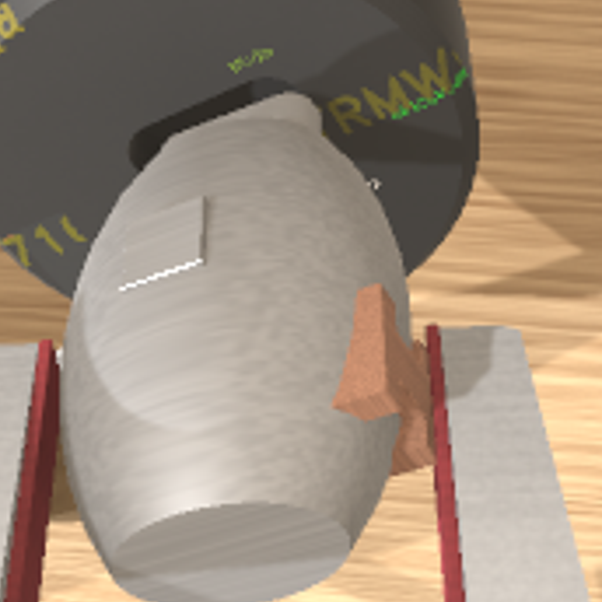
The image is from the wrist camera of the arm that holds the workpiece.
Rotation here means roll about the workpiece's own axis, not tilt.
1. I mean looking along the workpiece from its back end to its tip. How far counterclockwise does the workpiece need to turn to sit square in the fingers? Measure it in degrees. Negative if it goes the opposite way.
-24
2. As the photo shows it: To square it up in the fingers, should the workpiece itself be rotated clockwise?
yes
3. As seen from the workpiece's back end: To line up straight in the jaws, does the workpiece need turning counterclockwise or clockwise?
clockwise
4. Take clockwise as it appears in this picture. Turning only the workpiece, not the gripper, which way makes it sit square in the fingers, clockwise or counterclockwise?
clockwise
